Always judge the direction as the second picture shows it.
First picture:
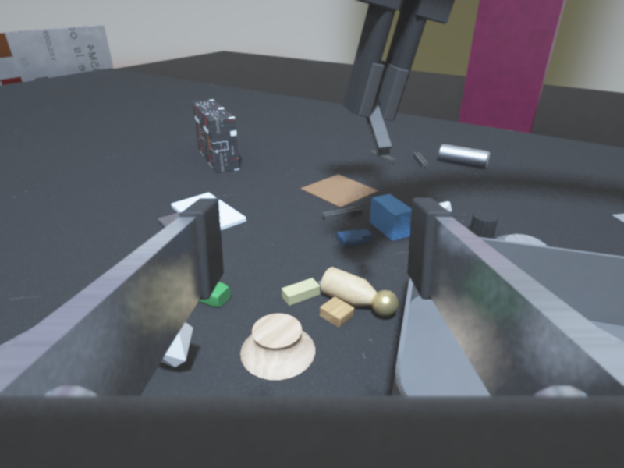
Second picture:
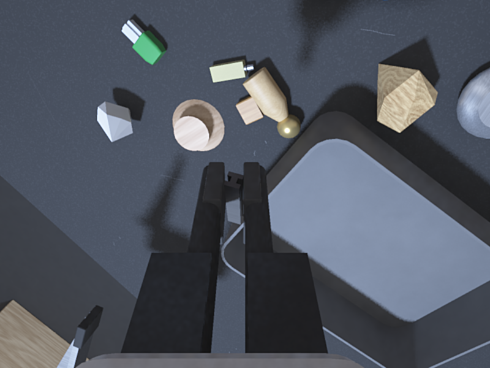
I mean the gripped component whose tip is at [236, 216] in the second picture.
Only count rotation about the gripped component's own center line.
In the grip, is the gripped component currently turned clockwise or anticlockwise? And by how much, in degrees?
17 degrees clockwise
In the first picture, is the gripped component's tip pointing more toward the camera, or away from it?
Toward
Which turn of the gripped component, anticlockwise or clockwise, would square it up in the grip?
Anticlockwise
